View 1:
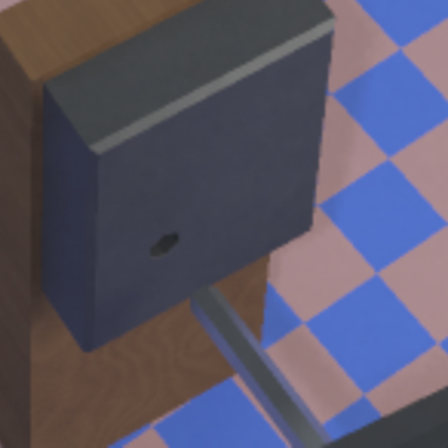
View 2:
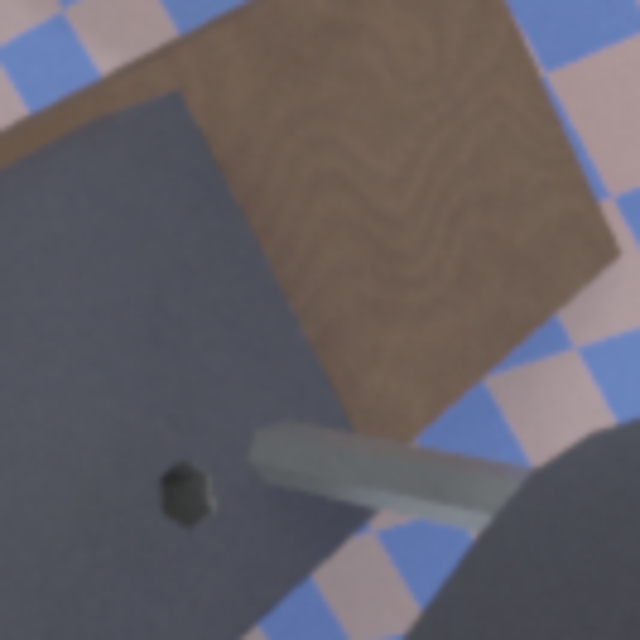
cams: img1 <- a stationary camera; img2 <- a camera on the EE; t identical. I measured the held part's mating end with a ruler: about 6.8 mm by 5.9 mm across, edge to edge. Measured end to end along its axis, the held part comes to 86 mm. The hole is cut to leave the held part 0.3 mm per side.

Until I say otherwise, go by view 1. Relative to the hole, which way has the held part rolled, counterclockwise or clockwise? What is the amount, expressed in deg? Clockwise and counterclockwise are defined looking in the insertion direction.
clockwise, 14°

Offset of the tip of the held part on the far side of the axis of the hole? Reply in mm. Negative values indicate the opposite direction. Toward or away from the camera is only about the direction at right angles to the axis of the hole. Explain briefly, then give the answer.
View 1: tip at [202, 297], hole at [164, 245]
View 2: tip at [274, 450], hole at [187, 494]
Let g be the gap along the axis, d the offset away from view 1's camera, and s the offset to the right in view 1
s ≈ 0.3 mm
In view 1 it looks 12.2 mm out along the axis: 0.91 g + 0.41 d = 12.2
In view 2 it looks -2.8 mm across the axis (down is positive): -0.66 d - 0.75 s = -2.8
Solving: g = 11.6 mm, d = 3.9 mm
Answer: 3.9

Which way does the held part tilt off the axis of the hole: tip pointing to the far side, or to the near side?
far side
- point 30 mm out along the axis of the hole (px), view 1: [248, 366]
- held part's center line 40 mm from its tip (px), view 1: [300, 427]
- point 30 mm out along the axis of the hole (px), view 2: [385, 455]
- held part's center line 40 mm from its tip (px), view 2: [484, 495]
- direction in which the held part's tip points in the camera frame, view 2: [-0.67, -0.04, 0.74]
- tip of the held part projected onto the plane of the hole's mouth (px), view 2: [201, 465]
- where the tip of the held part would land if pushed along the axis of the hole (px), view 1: [170, 251]

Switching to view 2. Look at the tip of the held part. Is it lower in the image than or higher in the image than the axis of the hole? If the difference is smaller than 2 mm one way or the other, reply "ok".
higher

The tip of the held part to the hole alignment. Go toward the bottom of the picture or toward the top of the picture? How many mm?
down, 2.8 mm
